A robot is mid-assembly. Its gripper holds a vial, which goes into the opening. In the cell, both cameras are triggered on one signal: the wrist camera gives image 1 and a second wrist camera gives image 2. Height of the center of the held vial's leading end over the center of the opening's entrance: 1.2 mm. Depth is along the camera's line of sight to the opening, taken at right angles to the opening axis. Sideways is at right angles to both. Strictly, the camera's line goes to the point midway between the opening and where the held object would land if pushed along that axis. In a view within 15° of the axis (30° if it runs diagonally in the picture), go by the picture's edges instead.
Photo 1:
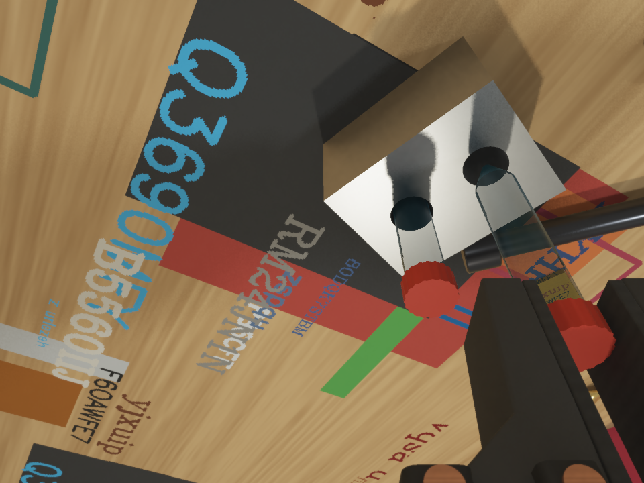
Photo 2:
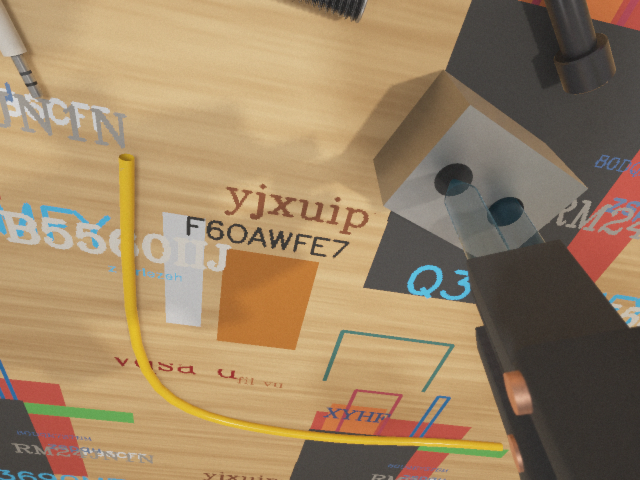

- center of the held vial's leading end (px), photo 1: (486, 168)
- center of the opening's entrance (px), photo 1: (485, 166)
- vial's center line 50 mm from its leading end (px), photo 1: (559, 316)
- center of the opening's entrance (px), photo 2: (453, 180)
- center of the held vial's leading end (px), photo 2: (453, 182)
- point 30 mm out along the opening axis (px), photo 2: (483, 241)
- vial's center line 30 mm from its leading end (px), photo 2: (483, 245)
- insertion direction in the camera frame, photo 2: [-0.01, -0.62, 0.78]
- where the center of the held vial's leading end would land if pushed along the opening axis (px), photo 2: (453, 180)
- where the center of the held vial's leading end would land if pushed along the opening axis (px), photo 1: (485, 166)
